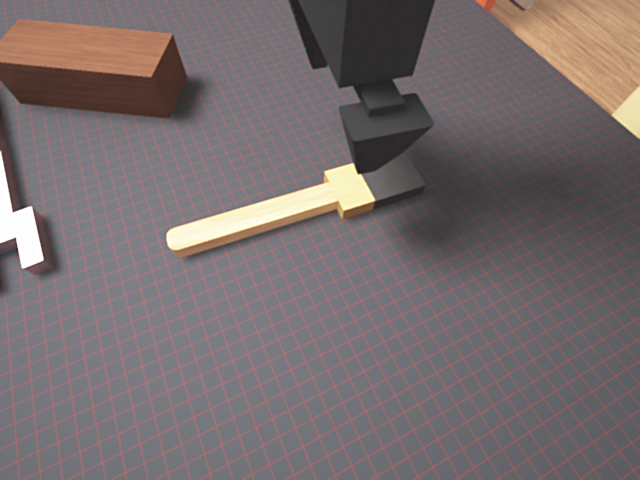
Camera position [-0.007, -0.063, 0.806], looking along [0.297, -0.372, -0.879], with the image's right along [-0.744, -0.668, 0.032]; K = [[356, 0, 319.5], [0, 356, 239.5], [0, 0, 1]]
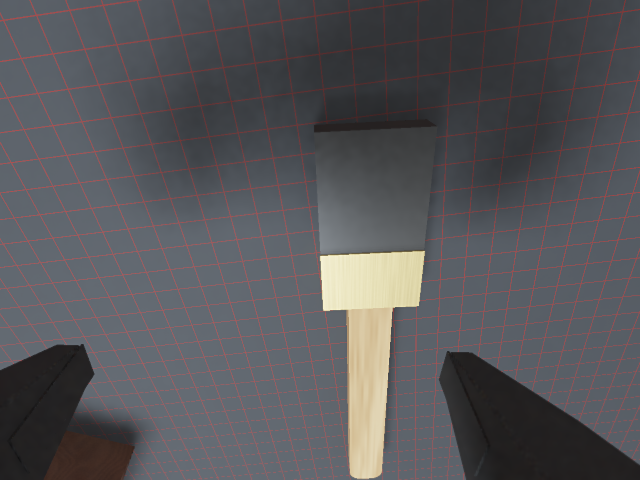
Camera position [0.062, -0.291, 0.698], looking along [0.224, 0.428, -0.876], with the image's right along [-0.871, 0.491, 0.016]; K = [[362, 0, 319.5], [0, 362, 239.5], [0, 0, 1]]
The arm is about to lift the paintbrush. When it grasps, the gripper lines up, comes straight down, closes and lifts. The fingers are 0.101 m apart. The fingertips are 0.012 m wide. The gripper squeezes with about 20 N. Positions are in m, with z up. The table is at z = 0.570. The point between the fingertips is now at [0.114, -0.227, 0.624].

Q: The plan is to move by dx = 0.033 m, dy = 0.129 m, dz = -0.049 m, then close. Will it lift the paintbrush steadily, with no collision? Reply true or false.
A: true
